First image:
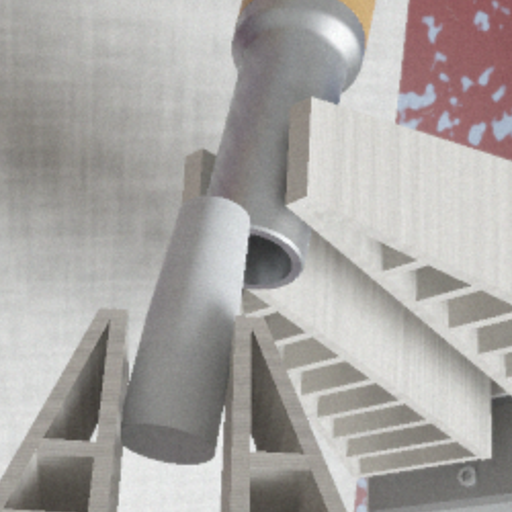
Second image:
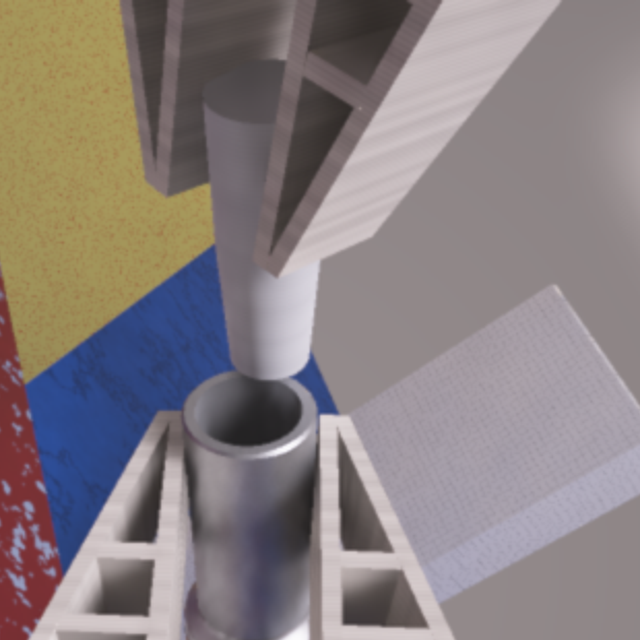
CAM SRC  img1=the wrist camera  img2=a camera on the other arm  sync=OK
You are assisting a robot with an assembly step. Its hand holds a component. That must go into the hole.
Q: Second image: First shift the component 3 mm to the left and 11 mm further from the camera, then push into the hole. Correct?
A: No. That move goes the wrong way. Swing the component's tail end 2° further from the camera, pivoting on its tip. Shift the component 3 mm to the left and 11 mm nearer to the camera. Then guide it straight in.
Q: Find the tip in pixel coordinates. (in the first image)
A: [214, 217]
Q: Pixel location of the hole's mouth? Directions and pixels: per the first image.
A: [247, 259]
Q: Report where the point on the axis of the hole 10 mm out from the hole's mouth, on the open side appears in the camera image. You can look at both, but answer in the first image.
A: [234, 315]
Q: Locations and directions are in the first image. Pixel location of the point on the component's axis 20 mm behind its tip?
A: [188, 338]
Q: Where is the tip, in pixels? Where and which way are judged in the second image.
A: [269, 353]
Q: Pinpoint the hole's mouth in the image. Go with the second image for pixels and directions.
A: [248, 410]
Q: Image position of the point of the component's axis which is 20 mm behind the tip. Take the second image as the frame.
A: [268, 223]
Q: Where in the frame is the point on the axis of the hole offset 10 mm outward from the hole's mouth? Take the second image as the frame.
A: [246, 346]
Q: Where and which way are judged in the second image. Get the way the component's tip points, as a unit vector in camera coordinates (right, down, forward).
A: [0.07, 0.63, 0.78]
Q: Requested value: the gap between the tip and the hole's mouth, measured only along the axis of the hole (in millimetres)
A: 0
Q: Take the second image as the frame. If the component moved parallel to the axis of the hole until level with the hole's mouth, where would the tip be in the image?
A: [269, 356]
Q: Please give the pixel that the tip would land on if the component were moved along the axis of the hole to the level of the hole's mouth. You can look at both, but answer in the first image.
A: [215, 215]
